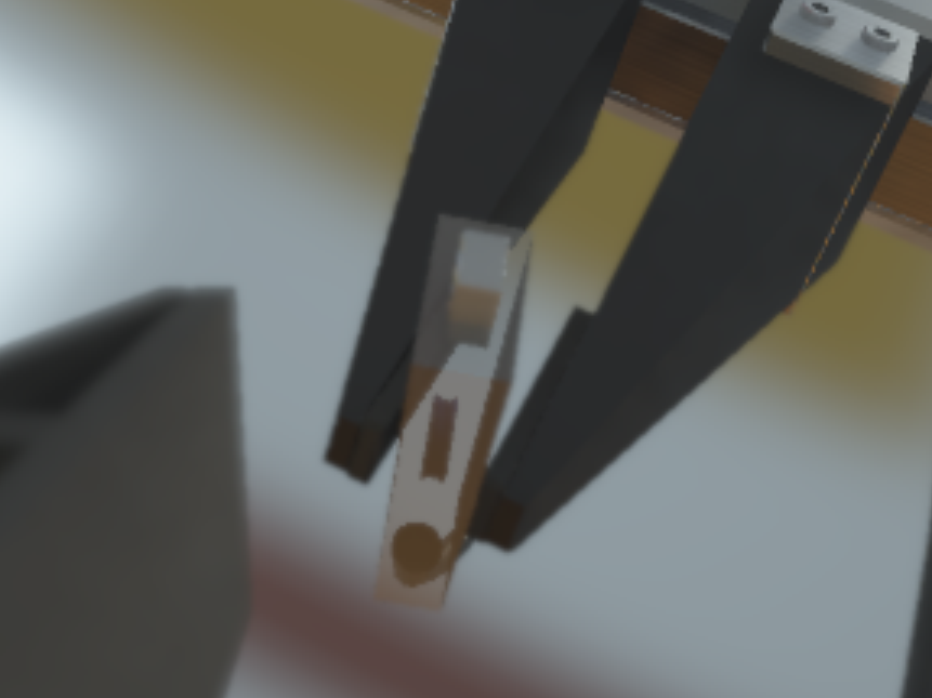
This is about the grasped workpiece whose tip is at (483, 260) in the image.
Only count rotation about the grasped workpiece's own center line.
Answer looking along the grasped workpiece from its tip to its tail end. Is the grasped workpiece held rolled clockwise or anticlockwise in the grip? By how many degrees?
16.9° anticlockwise
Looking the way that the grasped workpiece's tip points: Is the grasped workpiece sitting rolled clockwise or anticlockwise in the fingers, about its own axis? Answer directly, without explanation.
Clockwise
